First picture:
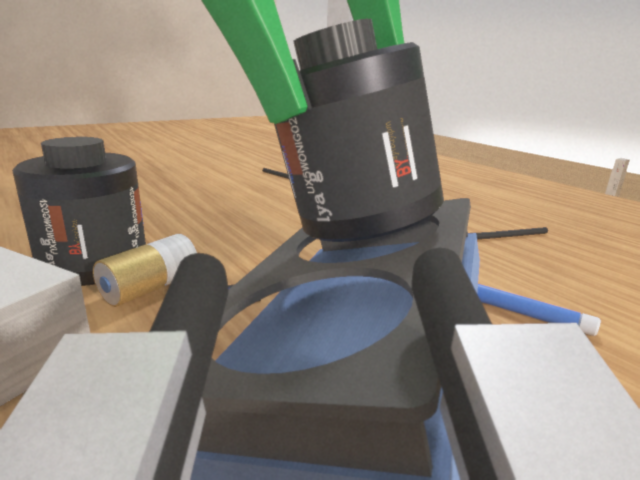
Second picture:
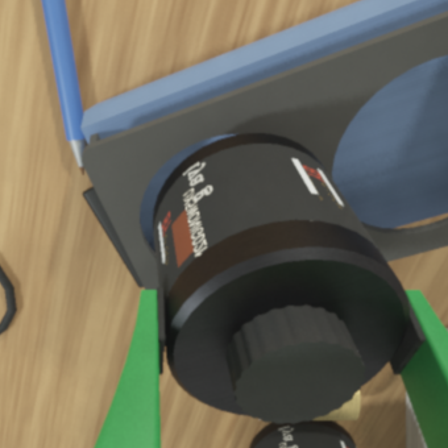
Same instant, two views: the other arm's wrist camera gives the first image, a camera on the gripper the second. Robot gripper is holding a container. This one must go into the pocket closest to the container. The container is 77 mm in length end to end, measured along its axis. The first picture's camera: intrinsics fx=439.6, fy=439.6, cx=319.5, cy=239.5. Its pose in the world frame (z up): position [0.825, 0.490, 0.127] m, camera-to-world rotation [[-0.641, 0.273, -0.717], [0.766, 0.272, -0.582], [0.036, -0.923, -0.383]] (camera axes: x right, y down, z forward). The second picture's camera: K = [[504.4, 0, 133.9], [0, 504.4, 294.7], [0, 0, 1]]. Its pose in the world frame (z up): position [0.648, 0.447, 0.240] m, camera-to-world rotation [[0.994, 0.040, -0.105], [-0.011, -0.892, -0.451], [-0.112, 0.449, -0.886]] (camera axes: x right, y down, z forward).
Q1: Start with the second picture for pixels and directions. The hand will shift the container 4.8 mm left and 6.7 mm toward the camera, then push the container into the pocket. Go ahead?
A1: No. That move goes the wrong way. Swing the container's rear end 2° left, pivoting on its leading end. Shift the container 4.8 mm left and 6.7 mm away from the camera. Then slide it straight in.
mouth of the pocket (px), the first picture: x=365, y=234
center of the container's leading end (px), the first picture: x=372, y=215
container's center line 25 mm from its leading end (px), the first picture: x=360, y=160
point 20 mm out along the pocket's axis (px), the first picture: x=357, y=193
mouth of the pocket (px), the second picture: x=227, y=217
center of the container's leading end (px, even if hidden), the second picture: x=240, y=215
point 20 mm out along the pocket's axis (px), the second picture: x=234, y=249
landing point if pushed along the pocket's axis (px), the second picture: x=236, y=200
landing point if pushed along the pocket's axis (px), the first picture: x=376, y=236
